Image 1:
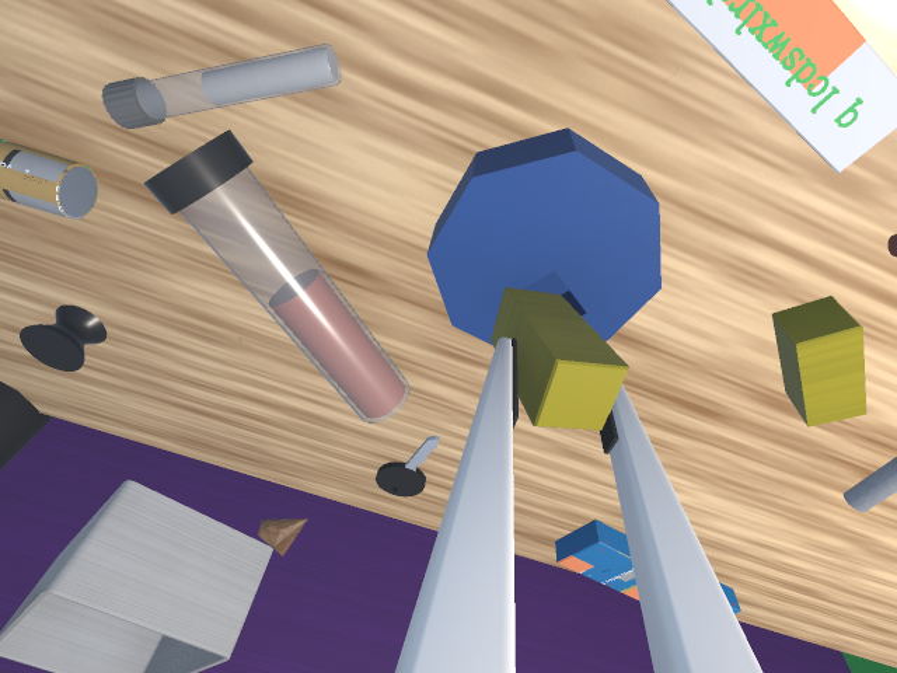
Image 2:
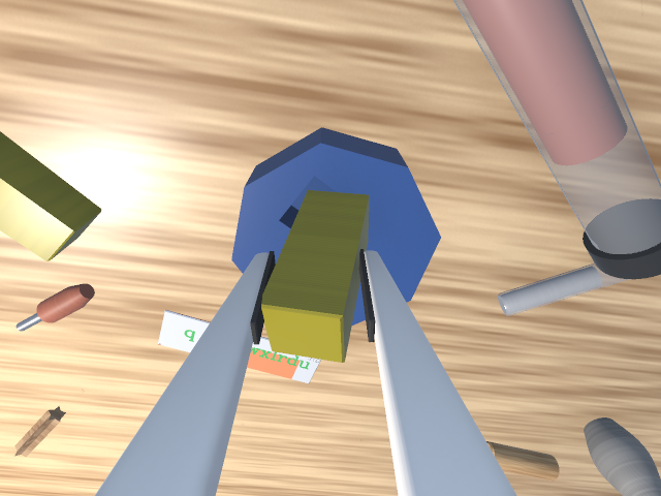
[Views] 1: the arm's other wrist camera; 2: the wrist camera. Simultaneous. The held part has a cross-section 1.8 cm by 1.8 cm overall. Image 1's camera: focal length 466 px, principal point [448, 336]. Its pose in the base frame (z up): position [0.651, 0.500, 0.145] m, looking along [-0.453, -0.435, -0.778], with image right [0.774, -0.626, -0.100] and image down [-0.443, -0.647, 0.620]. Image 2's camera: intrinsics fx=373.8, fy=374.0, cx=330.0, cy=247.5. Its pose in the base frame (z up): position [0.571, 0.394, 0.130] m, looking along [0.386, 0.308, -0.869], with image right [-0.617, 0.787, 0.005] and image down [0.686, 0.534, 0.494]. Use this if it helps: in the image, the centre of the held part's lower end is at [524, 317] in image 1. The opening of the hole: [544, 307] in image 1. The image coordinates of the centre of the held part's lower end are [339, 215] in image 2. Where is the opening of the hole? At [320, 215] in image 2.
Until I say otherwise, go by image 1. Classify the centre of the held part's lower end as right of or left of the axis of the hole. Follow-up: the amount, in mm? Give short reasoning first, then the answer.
Tip at [524, 317], hole at [544, 307]
Gap along the axis ≈ 4.8 mm
Pushed straight in, it lands at [524, 308]
Its miss has a component of 20.4 px left
Scale that way ≈ 3.22 px/mm
Offset = 20.4 / 3.22 = 6.3 mm
So: Left, 6.3 mm
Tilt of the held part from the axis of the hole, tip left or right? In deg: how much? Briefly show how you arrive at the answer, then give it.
Tip at [524, 317]
30 mm back along its center line: [559, 367]
If it were straight, that would be at [527, 385]
The difference has a component of 33.4 px right
At about 3.98 px/mm, that's 33.4 / 3.98 = 8.4 mm
Its tail end leans asin(8.4 / 30) = 16° that way, so its tip points left
So: Left, 16°
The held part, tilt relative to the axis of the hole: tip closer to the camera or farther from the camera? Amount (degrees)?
Farther, 8°
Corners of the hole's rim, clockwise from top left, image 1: [502, 301], [555, 270], [586, 313], [535, 339]
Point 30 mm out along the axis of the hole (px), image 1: [551, 371]
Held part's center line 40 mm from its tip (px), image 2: [307, 323]
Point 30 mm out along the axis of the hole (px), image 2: [317, 266]
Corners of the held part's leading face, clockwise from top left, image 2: [310, 190], [367, 195], [366, 239], [314, 234]
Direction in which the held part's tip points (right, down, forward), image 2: [0.20, -0.67, 0.71]
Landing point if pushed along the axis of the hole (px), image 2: [339, 209]
